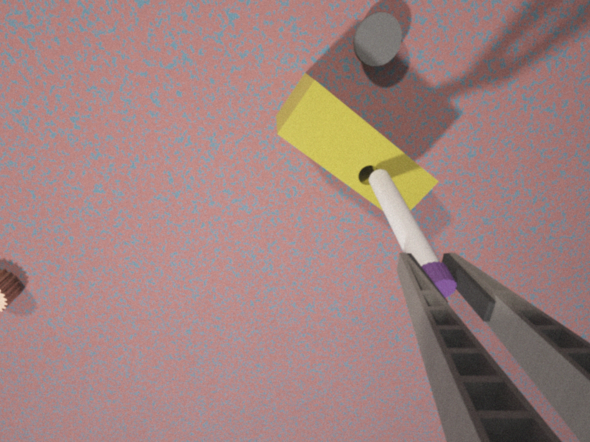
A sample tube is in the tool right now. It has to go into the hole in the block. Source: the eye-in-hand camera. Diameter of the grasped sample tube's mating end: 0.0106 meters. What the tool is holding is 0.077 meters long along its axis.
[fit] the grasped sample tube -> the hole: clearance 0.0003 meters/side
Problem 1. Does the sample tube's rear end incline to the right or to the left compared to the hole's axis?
right
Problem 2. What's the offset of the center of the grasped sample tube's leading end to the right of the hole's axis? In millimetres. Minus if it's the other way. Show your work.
Tip at (378, 177), hole at (368, 175)
Gap along the axis ≈ 3.4 mm
Pushed straight in, it lands at (376, 175)
Its miss has a component of 7.9 px to the right
Scale that way ≈ 1.83 px/mm
Offset = 7.9 / 1.83 = 4.3 mm
So: 4.3
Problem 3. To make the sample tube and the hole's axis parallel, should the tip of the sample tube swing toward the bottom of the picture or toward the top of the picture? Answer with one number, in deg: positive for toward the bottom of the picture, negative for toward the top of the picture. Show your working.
Tip at (378, 177)
50 mm back along its center line: (412, 241)
If it were straight, that would be at (411, 216)
The difference has a component of 26.5 px toward the bottom of the picture
At about 2.16 px/mm, that's 26.5 / 2.16 = 12.3 mm
Its rear end leans asin(12.3 / 50) = 14° that way, so its tip points toward the top of the picture
So: 14
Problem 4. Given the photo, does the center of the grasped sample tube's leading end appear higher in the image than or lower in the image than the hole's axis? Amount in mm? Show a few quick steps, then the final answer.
Tip at (378, 177), hole at (368, 175)
Gap along the axis ≈ 3.4 mm
Pushed straight in, it lands at (376, 175)
Its miss has a component of 0.3 px toward the top of the picture
Scale that way ≈ 1.79 px/mm
Offset = 0.3 / 1.79 = 0.2 mm
So: 0.2 mm higher
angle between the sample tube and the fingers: 19°
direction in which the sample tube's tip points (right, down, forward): [-0.09, -0.69, 0.72]
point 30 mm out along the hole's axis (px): (384, 196)
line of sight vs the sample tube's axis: 39°
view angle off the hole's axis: 24°
